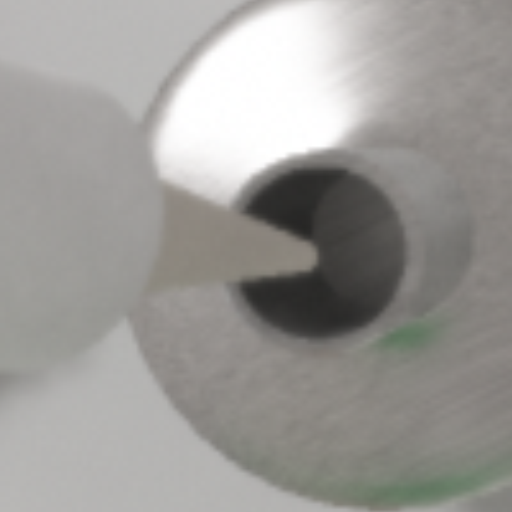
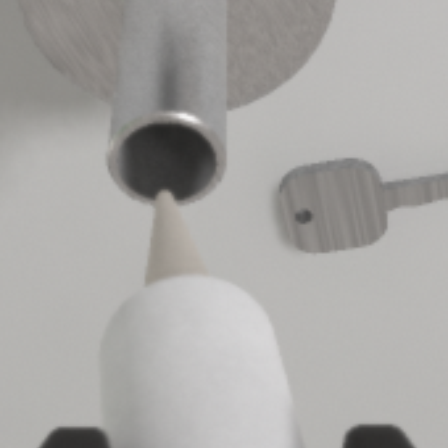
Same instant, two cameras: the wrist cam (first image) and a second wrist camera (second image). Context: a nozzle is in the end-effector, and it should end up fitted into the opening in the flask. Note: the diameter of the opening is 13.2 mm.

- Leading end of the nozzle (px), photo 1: (303,256)
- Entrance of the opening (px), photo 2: (166,162)
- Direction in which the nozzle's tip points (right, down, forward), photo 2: [-0.13, -0.31, 0.94]

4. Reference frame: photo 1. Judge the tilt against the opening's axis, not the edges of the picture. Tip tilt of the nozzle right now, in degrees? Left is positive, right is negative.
-15°

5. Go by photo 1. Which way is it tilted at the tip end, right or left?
right
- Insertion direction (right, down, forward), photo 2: [-0.03, -0.55, 0.84]
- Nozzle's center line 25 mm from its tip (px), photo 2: (178,287)
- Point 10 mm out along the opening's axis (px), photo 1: (298,258)

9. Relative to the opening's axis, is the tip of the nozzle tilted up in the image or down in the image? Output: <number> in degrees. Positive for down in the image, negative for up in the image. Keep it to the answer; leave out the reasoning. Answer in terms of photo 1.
5

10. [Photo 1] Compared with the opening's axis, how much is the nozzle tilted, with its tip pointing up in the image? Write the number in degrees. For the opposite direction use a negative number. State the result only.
-5
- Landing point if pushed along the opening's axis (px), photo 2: (166,162)

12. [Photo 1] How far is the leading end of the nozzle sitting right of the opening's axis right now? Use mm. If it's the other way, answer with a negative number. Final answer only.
0
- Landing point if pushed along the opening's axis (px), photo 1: (319,252)
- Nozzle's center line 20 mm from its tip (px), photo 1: (178,239)
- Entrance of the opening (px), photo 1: (319,252)
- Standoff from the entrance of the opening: 8 mm
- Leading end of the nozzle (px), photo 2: (164,198)
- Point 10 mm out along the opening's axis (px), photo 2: (163,210)

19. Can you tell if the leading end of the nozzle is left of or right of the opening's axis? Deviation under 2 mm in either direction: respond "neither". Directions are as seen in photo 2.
neither

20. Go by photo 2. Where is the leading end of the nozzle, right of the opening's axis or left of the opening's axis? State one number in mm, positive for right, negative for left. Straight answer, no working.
0

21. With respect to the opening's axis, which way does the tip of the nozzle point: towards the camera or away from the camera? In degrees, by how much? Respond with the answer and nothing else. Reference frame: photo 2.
16° away
